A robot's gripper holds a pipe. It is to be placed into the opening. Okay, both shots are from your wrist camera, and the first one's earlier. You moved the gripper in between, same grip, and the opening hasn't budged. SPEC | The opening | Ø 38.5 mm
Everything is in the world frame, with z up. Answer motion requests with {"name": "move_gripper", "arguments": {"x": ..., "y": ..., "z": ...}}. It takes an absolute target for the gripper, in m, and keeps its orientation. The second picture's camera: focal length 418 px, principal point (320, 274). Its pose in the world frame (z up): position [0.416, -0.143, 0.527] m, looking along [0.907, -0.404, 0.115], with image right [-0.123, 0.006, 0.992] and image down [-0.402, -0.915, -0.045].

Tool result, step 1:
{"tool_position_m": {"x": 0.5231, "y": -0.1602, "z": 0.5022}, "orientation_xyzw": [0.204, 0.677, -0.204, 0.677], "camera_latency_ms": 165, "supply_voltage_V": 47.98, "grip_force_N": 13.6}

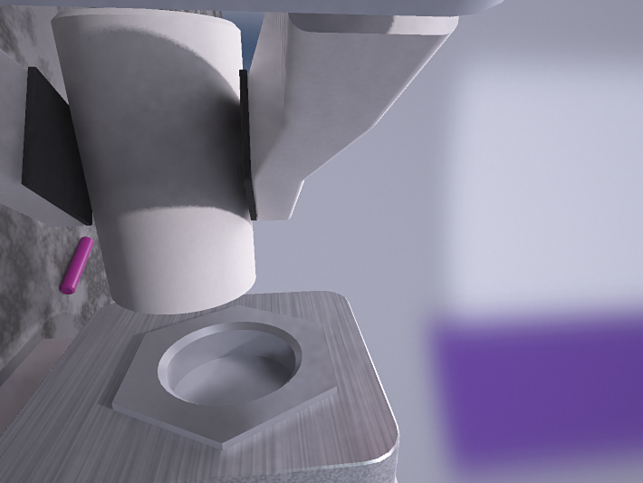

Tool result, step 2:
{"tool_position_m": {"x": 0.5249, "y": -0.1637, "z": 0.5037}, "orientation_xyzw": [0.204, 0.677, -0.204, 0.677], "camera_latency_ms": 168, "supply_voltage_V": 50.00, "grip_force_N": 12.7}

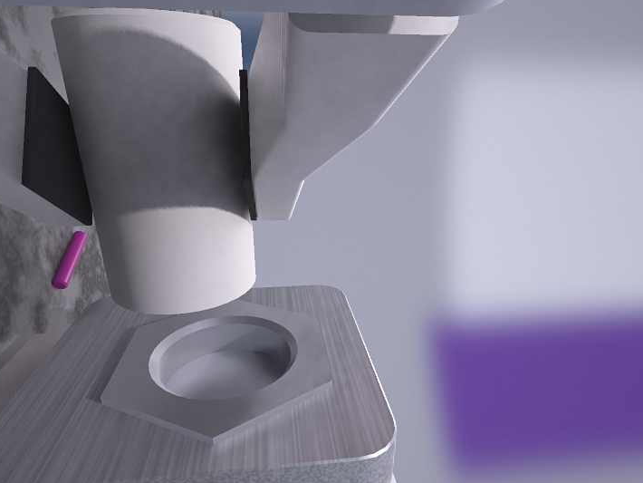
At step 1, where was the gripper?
{"x": 0.5231, "y": -0.1602, "z": 0.5022}
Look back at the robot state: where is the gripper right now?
{"x": 0.5249, "y": -0.1637, "z": 0.5037}
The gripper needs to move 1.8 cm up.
{"name": "move_gripper", "arguments": {"x": 0.5249, "y": -0.1637, "z": 0.5217}}
